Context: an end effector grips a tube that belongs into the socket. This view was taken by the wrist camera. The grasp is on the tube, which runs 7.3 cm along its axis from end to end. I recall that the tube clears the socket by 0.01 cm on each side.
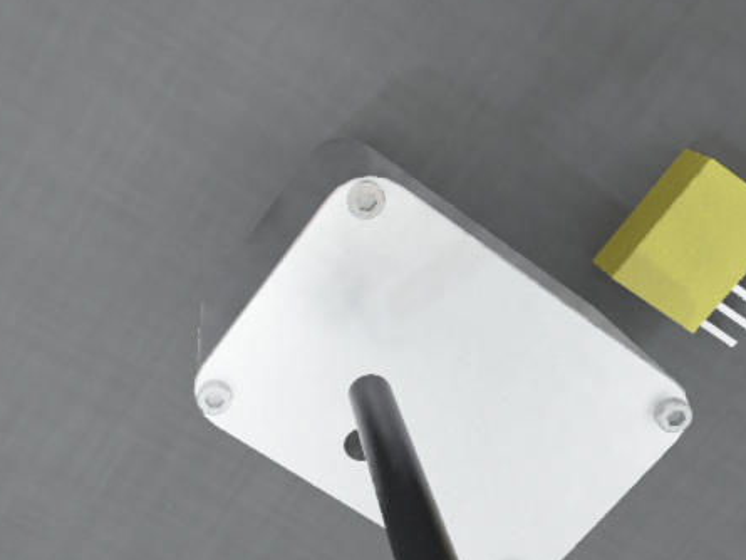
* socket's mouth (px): (362, 444)
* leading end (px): (370, 394)
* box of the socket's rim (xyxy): [343, 427, 381, 461]
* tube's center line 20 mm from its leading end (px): (392, 459)
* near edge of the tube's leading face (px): (364, 375)
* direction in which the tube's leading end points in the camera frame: [-0.02, -0.31, 0.95]
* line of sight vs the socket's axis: 32°
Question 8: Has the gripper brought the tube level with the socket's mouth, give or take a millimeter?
no
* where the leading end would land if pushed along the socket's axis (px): (352, 342)
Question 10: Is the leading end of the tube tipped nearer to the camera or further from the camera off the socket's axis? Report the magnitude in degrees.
0°
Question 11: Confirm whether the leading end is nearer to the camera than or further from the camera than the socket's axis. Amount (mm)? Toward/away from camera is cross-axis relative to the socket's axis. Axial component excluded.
21.5 mm nearer
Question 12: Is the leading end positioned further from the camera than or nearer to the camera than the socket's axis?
nearer
